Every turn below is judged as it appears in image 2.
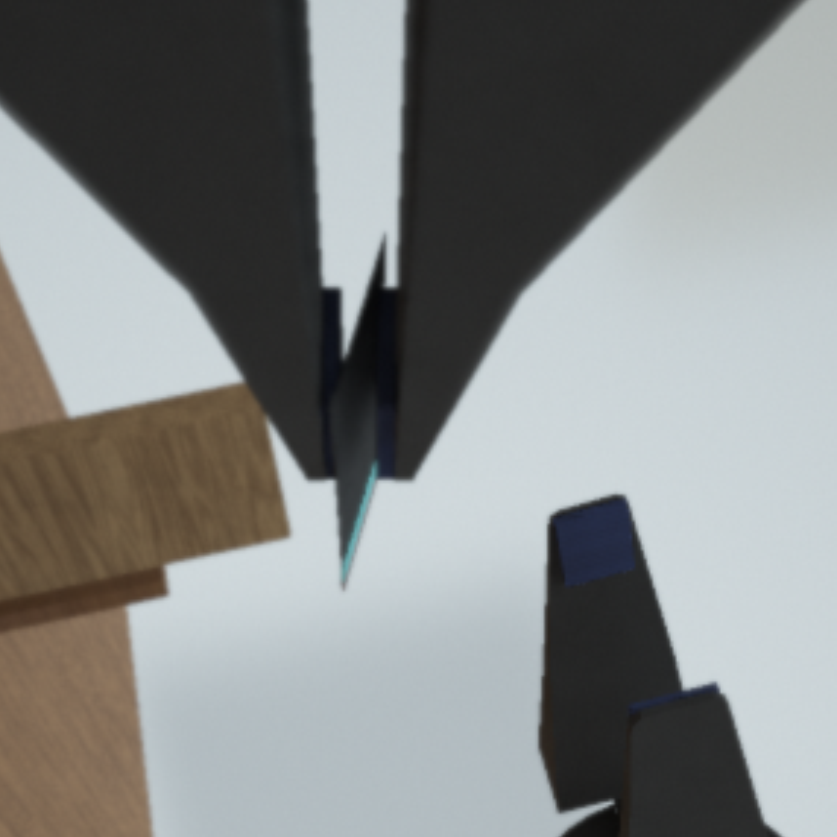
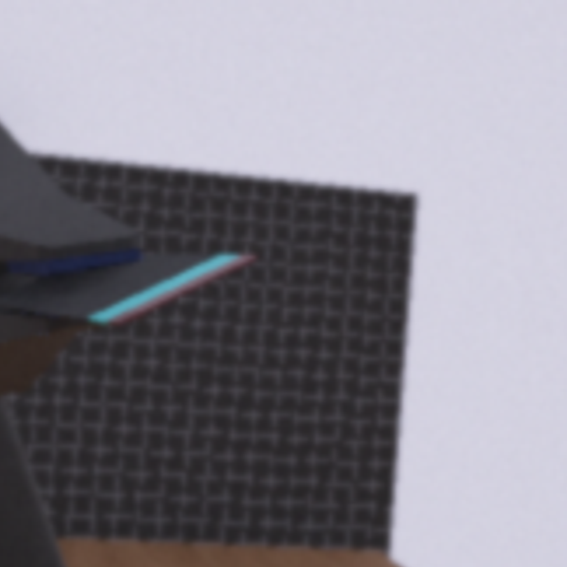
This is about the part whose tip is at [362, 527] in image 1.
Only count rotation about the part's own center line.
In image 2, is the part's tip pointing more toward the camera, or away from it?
toward
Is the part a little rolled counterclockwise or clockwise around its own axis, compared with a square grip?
counterclockwise
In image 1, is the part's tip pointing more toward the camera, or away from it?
away
